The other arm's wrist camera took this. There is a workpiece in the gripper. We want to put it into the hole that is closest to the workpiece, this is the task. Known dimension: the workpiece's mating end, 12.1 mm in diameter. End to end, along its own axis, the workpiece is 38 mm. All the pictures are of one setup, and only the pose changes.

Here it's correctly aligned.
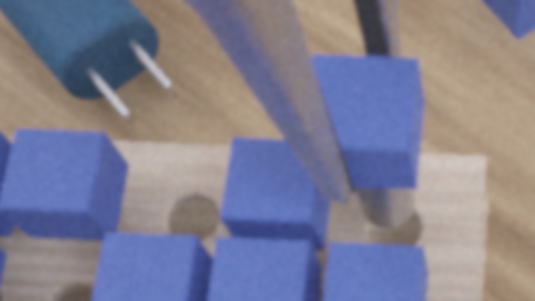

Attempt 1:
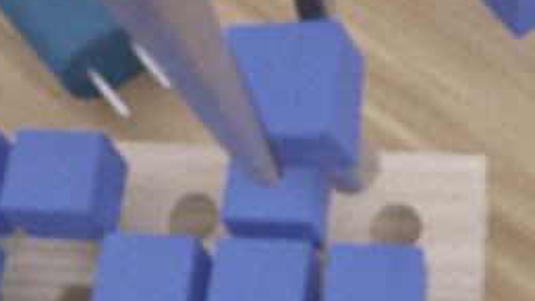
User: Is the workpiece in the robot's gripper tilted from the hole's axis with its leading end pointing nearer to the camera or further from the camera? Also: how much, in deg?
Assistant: Further, 6°

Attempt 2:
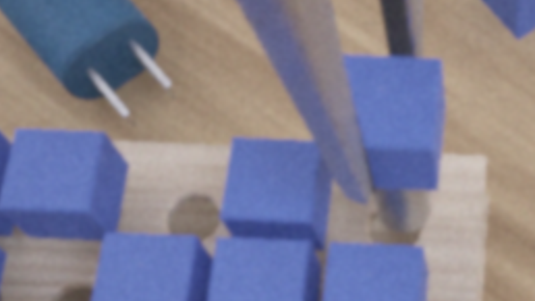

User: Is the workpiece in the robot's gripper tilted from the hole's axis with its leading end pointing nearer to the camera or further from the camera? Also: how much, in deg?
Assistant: Nearer, 1°

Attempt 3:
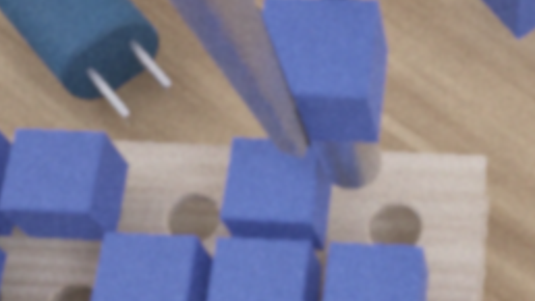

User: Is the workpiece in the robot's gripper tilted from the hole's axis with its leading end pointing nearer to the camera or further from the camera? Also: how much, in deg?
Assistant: 0°

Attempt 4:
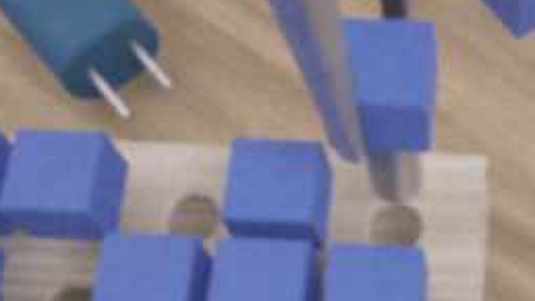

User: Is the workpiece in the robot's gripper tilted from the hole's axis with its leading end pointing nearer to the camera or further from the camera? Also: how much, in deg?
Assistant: Nearer, 4°

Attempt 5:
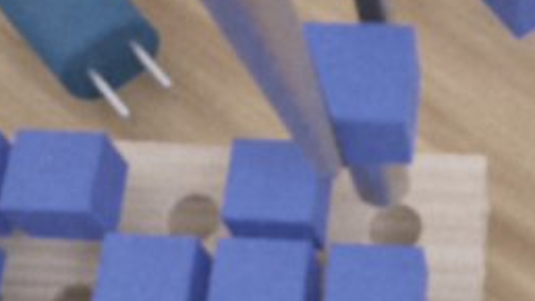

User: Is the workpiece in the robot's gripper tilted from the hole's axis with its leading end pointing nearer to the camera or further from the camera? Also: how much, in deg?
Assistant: 0°

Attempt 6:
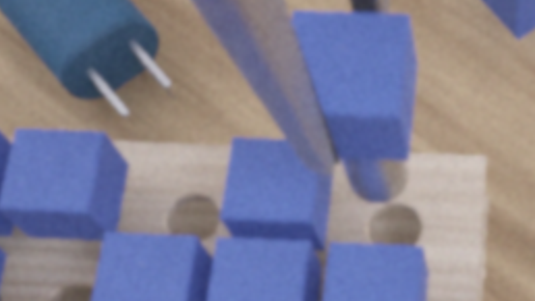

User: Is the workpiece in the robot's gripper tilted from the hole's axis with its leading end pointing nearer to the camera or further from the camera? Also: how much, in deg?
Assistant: Further, 1°
